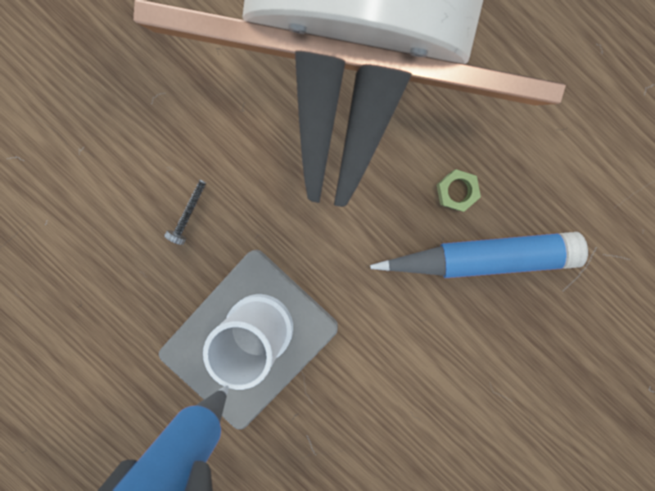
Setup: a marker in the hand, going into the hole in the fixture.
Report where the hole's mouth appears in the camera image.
(237,356)
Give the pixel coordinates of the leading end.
(226,387)
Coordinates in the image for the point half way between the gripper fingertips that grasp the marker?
(166,464)
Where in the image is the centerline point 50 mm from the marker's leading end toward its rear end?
(173,462)
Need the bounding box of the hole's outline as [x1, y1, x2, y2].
[207, 327, 266, 384]
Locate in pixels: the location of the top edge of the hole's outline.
(236,326)
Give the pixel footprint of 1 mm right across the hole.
2.6
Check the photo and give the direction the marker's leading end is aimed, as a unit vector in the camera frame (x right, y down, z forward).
[0.07, -0.10, 0.99]
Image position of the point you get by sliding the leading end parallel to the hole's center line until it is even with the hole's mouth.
(227,386)
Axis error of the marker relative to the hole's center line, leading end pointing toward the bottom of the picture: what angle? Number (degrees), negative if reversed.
0
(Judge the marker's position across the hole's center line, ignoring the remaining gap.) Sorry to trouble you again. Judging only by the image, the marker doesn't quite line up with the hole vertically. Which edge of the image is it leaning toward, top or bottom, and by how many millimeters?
Bottom, 11.9 mm
